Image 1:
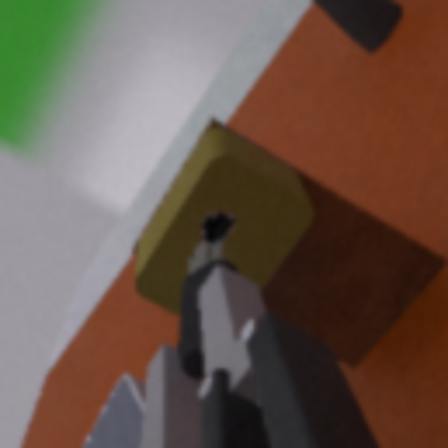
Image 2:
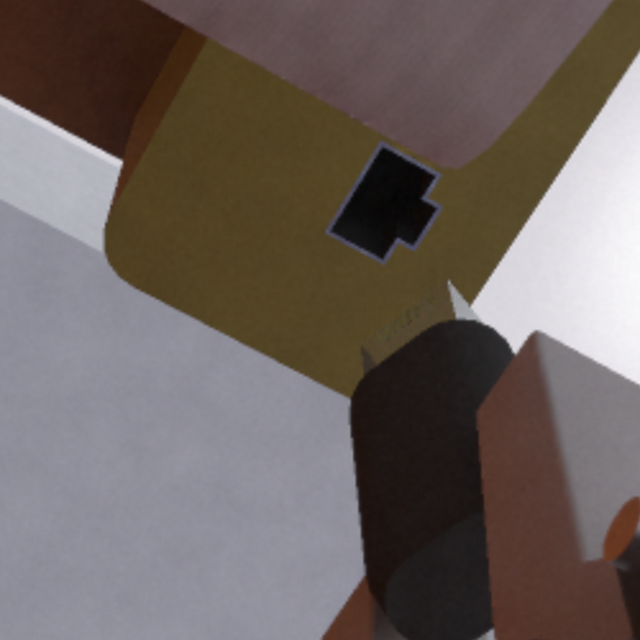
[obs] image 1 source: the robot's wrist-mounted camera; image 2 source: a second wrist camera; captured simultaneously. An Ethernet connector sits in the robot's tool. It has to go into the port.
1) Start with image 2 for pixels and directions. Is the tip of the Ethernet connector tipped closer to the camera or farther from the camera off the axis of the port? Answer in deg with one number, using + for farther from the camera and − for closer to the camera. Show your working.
If it were straight, the Ethernet connector would be seen about 26° from end-on
It's seen about 23° from end-on
Its back end leans 26 - 23 = 3° closer to the camera, so its tip points farther from the camera
Answer: 3
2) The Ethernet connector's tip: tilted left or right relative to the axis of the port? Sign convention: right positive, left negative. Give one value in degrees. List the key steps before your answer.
Tip at [422, 333]
50 mm back along its center line: [463, 555]
If it were straight, that would be at [430, 587]
The difference has a component of 33.4 px right
At about 11.64 px/mm, that's 33.4 / 11.64 = 2.9 mm
Its back end leans asin(2.9 / 50) = 3° that way, so its tip points left
Answer: -3
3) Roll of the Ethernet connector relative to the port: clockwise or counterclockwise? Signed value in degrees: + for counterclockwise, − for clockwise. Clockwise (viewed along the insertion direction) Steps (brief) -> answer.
Across its tip, its midline runs from [379, 365] to [465, 301]
Matched to the port, that would run from [394, 377] to [450, 288]
So it's rolled about 22° clockwise
Answer: -22
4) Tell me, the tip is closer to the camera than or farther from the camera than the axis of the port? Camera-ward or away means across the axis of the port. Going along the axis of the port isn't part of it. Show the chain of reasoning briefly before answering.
Image 2: tip at [422, 333], port at [382, 203]
Image 1: tip at [210, 256], port at [218, 228]
Let g be the gap along the axis, d the offset away from image 2's camera, and s the offset to the right in image 2
s ≈ 4.2 mm
In image 2 it looks 13.6 mm out along the axis: 0.38 g + 0.92 d - 0.02 s = 13.6
In image 1 it looks 8.2 mm out along the axis: 0.4 g - 0.91 d - 0.14 s = 8.2
Solving: g = 28.8 mm, d = 3.0 mm
Answer: Farther
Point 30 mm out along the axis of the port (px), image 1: [224, 266]
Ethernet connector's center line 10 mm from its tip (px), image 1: [210, 272]
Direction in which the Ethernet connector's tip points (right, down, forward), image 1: [0.05, -0.58, 0.81]
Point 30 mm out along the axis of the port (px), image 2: [382, 314]
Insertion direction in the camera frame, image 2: [0.00, -0.53, 0.85]
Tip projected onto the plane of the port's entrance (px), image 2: [418, 225]
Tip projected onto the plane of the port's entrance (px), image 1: [206, 221]
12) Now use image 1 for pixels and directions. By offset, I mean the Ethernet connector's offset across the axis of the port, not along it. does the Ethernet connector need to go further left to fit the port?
no
